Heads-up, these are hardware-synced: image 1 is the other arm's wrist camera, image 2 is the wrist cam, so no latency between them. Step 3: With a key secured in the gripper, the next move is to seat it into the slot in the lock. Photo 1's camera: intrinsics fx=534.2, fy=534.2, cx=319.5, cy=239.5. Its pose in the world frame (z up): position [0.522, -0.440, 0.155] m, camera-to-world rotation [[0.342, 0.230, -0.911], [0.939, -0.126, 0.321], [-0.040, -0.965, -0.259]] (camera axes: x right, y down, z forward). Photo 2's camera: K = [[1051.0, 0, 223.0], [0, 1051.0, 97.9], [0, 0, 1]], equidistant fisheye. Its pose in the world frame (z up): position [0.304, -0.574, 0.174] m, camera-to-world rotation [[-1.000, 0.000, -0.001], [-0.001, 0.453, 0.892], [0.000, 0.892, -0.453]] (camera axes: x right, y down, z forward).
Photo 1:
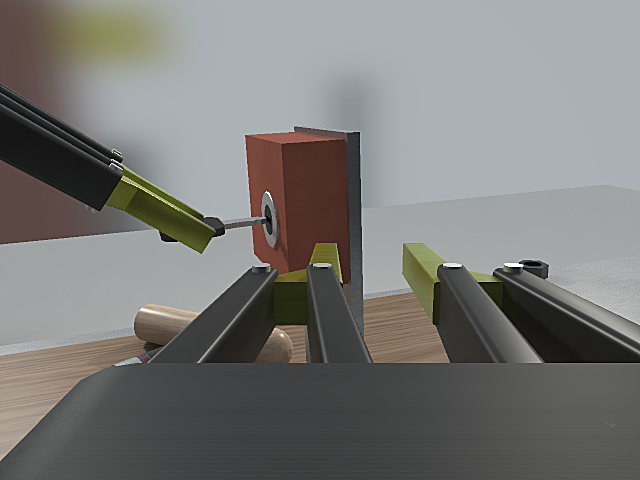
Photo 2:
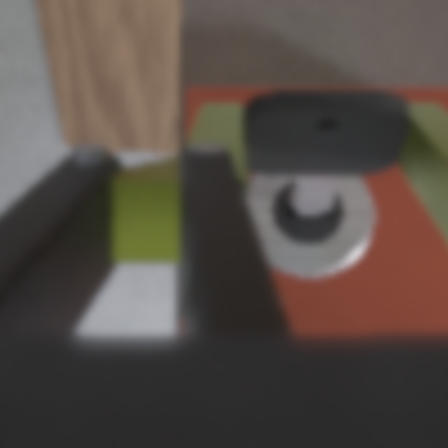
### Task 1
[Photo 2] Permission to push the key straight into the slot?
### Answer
Yes. It's lined up and straight, so slide it straight in.
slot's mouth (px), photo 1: (268, 219)
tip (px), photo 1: (266, 220)
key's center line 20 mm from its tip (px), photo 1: (222, 225)
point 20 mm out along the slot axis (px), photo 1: (225, 225)
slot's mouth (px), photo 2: (308, 211)
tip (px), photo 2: (308, 209)
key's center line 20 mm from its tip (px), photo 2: (316, 168)
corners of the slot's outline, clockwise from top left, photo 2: (285, 204), (329, 203), (330, 217), (285, 218)
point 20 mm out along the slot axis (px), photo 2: (316, 171)
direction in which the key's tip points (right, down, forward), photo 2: [0.00, 0.45, 0.89]
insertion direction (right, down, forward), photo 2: [0.00, 0.45, 0.89]
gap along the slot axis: 1 mm
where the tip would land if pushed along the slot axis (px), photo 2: (307, 211)
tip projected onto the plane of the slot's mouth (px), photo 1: (268, 219)
